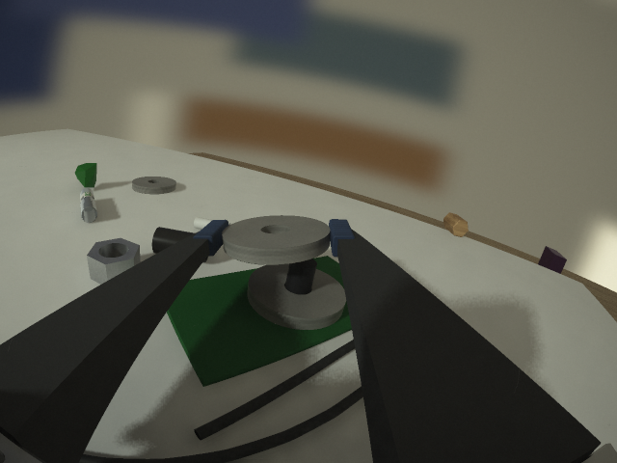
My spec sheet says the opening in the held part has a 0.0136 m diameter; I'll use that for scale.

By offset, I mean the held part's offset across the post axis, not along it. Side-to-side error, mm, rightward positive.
-13.9 mm

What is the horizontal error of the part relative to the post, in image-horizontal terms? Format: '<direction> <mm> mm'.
left 13.9 mm

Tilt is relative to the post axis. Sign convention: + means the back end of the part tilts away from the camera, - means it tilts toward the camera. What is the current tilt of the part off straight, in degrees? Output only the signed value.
+3

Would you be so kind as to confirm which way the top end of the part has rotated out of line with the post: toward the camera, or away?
Away

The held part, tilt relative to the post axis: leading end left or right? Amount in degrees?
Right, 12 degrees

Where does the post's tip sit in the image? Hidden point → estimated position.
(303, 261)

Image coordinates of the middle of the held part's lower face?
(276, 243)

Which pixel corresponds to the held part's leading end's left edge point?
(225, 243)

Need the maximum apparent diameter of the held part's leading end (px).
106 px

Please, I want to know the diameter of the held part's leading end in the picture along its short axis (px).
37 px

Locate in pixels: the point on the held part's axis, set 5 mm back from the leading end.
(276, 232)

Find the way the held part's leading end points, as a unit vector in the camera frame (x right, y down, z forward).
[0.00, 0.95, 0.32]

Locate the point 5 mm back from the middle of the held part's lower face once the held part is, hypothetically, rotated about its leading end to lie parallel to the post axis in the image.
(278, 233)

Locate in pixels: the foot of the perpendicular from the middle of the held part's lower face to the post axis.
(306, 249)
